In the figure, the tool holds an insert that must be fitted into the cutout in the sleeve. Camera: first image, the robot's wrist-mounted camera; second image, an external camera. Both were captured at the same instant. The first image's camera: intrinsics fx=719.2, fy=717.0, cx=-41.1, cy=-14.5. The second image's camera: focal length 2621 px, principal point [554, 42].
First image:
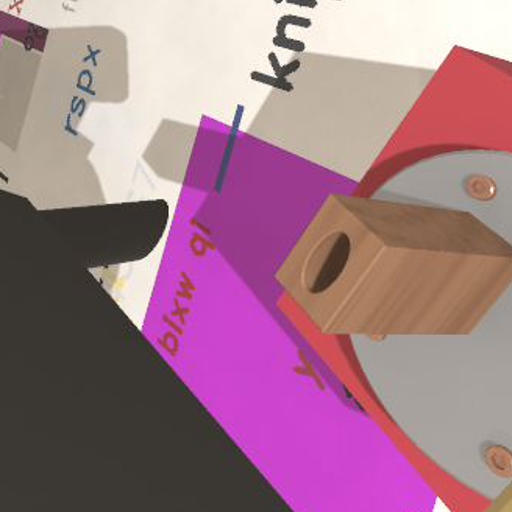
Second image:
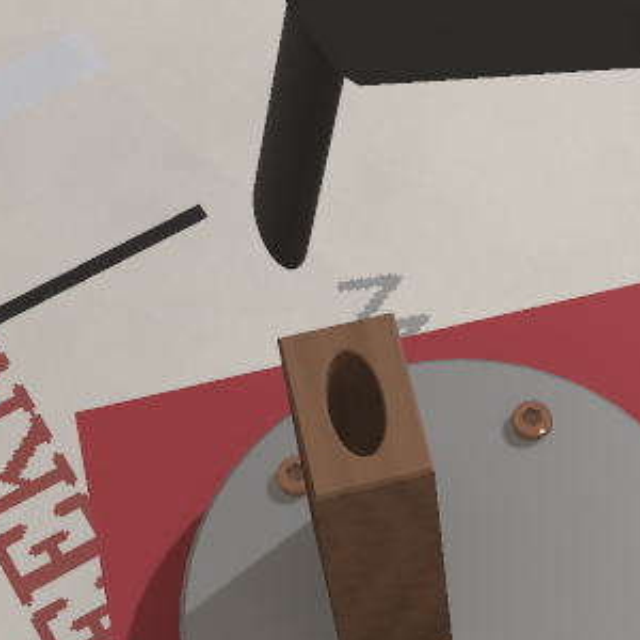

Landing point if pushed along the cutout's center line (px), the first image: [308, 244]
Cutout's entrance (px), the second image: [354, 402]
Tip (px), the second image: [280, 217]
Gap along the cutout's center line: 37.4 mm
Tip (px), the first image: [148, 230]
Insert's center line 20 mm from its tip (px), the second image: [306, 84]
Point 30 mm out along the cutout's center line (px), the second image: [331, 250]
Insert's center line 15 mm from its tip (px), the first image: [82, 238]
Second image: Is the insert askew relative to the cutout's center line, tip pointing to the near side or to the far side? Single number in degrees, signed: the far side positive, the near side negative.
-1
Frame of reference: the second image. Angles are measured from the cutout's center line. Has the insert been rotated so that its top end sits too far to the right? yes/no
yes
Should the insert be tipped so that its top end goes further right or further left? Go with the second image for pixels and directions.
left
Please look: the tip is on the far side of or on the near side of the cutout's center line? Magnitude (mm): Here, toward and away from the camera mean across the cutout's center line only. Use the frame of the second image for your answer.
Near side, 0.2 mm
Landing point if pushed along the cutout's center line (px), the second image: [314, 410]
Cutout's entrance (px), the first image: [325, 262]
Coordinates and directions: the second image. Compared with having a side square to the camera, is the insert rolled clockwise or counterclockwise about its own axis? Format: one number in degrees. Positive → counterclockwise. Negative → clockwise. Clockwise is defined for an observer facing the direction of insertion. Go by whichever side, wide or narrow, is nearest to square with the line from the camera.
20
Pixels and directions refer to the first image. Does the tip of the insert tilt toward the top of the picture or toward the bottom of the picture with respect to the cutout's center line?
Up
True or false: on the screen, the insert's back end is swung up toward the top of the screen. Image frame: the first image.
False
